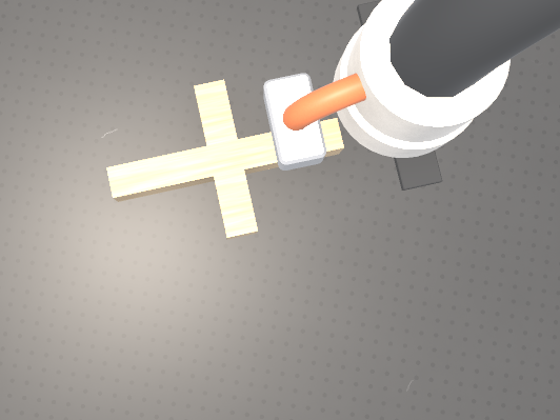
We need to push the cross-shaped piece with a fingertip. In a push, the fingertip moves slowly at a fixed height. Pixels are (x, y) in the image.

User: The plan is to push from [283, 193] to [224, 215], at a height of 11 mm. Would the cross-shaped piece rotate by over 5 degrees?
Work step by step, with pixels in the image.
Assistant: In the image, it goes mostly left.
The center of mass is at [225, 160].
The push's line passes below the center of mass.
Pushing left, below the center of mass, turns it clockwise.
Answer: Yes
